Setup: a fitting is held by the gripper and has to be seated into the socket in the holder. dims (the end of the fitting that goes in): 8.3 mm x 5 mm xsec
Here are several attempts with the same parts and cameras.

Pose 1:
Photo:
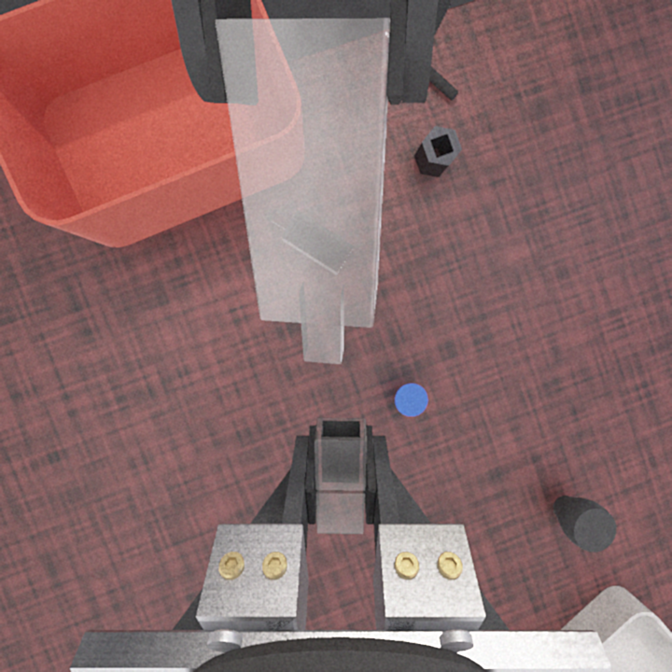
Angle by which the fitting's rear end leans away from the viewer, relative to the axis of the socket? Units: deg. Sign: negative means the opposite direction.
-11

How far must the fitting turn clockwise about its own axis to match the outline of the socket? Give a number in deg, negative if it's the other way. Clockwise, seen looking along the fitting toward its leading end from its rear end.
-6

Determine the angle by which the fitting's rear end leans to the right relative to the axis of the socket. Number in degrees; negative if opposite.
-1
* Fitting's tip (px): (324, 355)
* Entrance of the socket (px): (341, 428)
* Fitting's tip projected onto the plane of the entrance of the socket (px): (325, 425)

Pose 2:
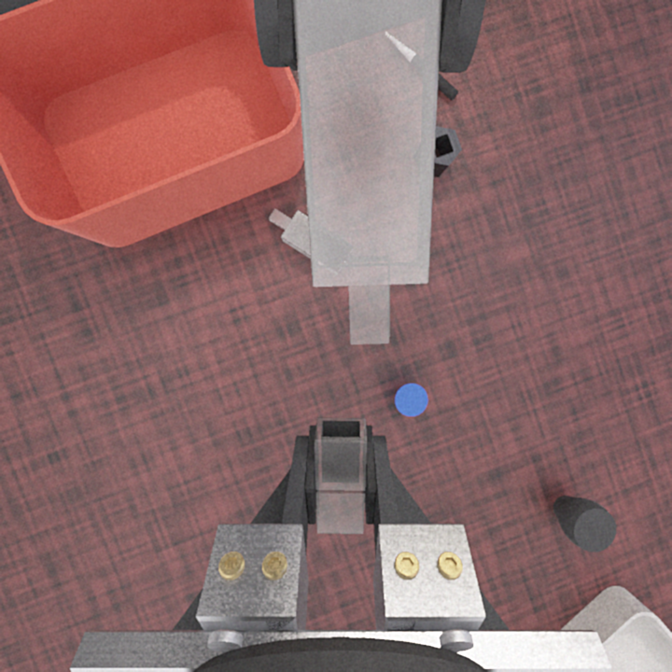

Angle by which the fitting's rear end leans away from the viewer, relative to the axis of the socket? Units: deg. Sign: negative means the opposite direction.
3

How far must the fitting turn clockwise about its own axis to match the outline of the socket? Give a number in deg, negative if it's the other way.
0

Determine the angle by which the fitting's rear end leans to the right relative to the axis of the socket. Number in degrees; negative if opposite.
-3
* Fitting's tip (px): (369, 339)
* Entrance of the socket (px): (341, 428)
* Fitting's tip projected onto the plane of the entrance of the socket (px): (365, 428)

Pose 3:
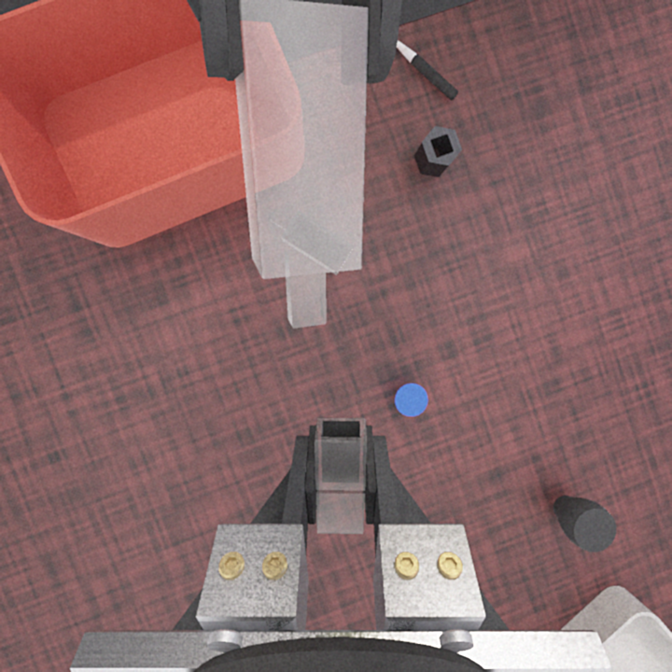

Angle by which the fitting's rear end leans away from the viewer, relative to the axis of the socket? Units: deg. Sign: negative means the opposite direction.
0

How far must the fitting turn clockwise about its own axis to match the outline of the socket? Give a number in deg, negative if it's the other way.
19

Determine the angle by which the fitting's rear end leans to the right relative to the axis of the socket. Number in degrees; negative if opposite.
0
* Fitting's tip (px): (307, 322)
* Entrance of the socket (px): (341, 428)
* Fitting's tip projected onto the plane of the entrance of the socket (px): (310, 401)

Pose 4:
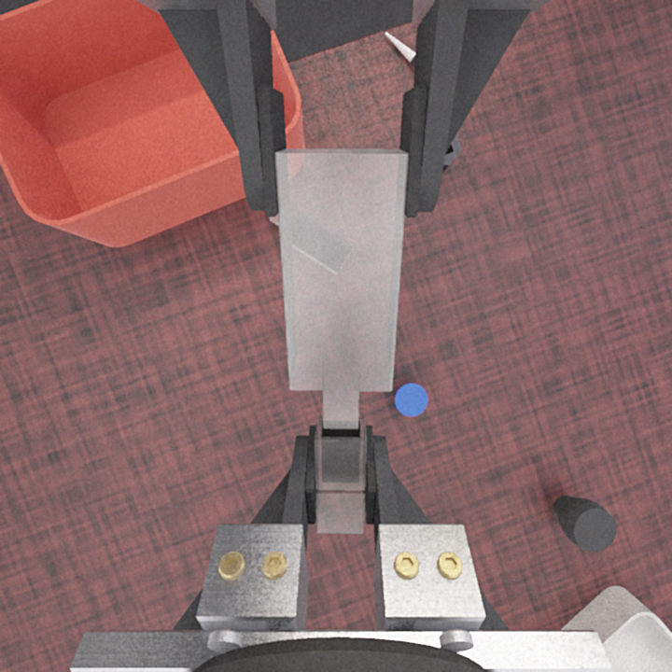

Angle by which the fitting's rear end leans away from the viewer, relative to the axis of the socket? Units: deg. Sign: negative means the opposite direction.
0

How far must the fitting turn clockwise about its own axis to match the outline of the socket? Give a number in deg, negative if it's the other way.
0

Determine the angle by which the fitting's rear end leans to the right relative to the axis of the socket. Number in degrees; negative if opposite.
0
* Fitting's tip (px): (341, 422)
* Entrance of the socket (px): (341, 428)
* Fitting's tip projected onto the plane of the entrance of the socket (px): (341, 428)

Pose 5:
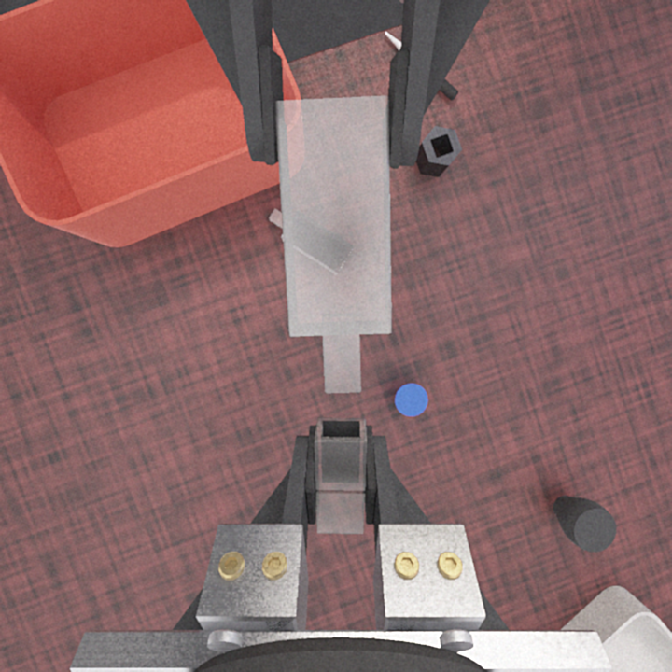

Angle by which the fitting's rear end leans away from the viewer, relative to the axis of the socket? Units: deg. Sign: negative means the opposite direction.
15

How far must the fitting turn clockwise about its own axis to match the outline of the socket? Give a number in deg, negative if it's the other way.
0

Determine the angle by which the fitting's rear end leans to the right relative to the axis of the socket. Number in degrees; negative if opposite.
-2
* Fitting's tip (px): (343, 389)
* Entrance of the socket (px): (341, 428)
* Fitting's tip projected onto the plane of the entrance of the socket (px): (343, 425)
